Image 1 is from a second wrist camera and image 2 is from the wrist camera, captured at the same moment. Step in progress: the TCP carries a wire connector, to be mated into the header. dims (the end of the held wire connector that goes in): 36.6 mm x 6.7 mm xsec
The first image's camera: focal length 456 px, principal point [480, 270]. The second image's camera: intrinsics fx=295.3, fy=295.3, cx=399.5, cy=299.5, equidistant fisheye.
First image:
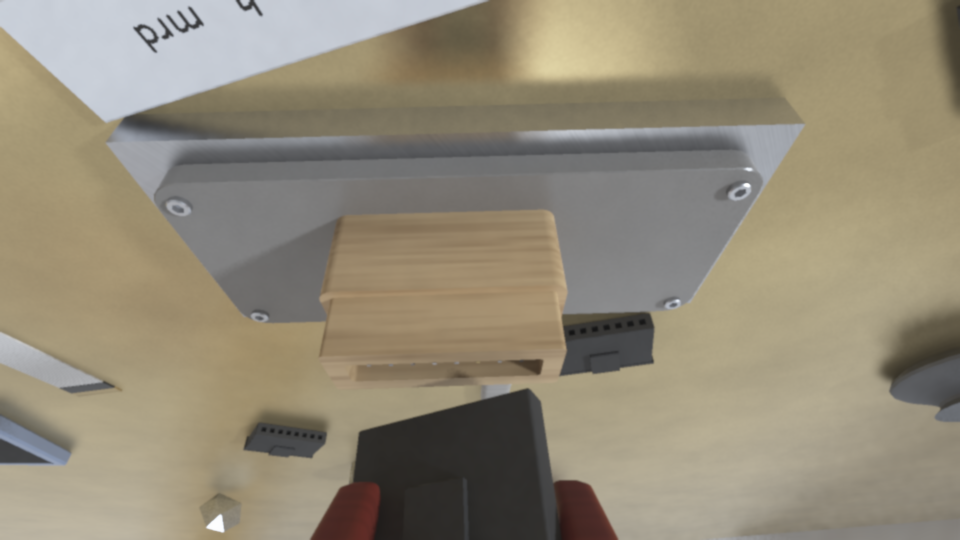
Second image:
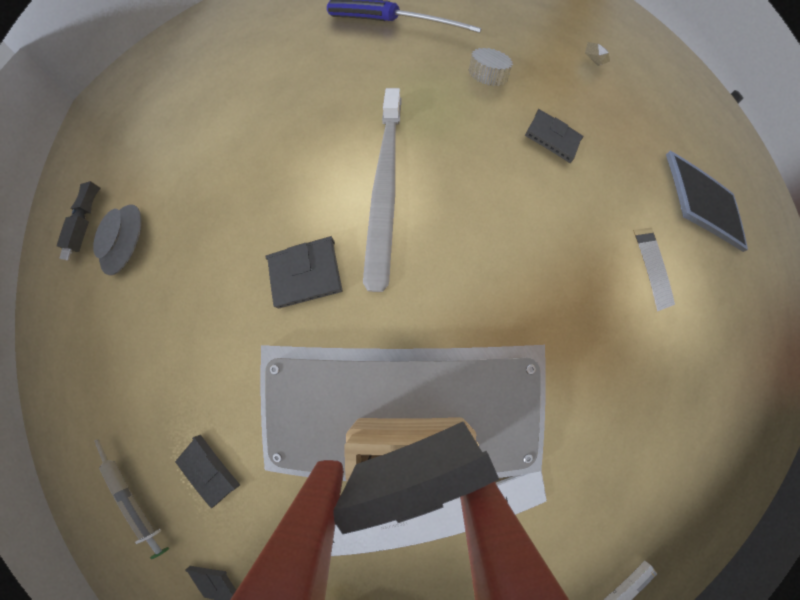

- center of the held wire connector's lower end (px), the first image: [446, 416]
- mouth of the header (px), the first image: [445, 370]
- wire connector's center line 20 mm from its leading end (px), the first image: [447, 533]
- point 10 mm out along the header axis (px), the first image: [444, 422]
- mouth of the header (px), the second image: [411, 465]
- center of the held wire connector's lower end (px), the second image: [412, 453]
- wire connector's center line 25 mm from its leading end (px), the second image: [411, 493]
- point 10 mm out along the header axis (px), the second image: [412, 476]
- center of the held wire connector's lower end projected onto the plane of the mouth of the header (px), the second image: [412, 447]
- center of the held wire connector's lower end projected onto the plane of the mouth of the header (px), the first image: [447, 384]
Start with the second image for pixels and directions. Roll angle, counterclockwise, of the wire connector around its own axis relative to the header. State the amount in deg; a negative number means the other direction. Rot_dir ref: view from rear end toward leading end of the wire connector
24
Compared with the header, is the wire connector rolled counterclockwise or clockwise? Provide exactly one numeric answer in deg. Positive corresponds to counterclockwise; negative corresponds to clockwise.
24
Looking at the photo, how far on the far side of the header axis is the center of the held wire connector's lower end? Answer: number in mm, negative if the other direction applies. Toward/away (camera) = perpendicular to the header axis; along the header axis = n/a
-6.4
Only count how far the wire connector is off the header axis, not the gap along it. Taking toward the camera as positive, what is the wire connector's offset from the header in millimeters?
6.4 mm
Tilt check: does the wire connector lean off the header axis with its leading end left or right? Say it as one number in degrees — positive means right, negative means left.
1
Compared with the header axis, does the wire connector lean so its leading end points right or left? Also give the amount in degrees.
right, 1°
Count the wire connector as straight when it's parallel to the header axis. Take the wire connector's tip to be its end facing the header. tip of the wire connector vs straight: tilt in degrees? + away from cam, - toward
-3°
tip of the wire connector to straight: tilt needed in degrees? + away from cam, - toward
+3°
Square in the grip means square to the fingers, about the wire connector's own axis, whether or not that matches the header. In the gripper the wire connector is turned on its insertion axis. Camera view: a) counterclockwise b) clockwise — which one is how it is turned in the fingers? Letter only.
a
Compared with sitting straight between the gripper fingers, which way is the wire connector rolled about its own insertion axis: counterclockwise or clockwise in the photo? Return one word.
counterclockwise
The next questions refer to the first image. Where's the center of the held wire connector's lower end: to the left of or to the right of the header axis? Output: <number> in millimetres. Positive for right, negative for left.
0.4
